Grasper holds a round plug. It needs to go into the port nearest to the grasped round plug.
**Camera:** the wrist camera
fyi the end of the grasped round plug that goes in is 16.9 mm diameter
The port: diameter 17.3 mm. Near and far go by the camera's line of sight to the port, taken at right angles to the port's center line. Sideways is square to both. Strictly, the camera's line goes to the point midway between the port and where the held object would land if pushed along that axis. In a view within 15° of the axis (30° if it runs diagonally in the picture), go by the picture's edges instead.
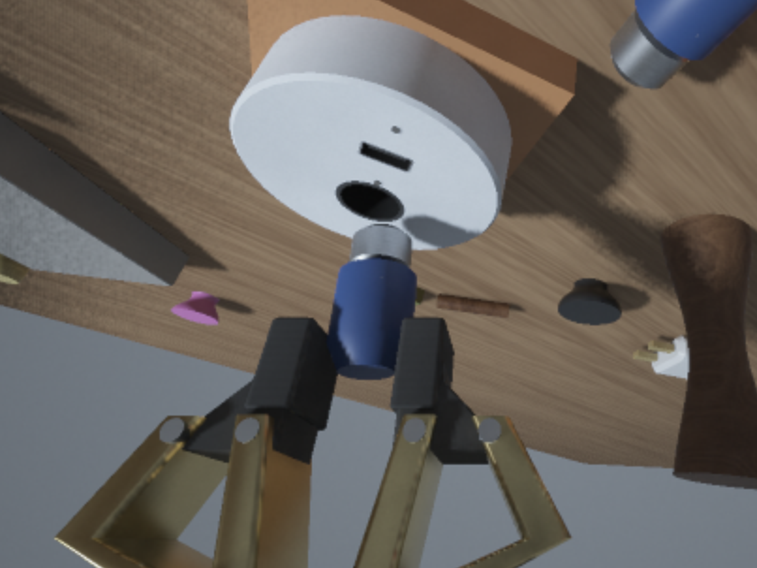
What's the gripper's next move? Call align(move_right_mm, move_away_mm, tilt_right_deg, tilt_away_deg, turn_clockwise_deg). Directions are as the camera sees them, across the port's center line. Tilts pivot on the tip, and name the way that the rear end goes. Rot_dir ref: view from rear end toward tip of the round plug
align(-6.6, -3.4, -9, 5, 0)
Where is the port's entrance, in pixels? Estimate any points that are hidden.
(370, 202)
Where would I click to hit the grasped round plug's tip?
(384, 234)
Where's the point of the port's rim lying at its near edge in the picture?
(375, 187)
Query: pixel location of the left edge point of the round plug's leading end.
(363, 230)
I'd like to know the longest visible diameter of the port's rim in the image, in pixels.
62
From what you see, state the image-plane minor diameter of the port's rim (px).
30
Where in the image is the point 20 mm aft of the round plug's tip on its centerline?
(376, 297)
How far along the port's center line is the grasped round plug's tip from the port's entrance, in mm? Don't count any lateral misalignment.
6.8 mm
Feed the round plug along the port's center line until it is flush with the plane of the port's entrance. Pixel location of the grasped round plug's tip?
(390, 215)
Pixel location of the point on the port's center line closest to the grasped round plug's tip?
(363, 222)
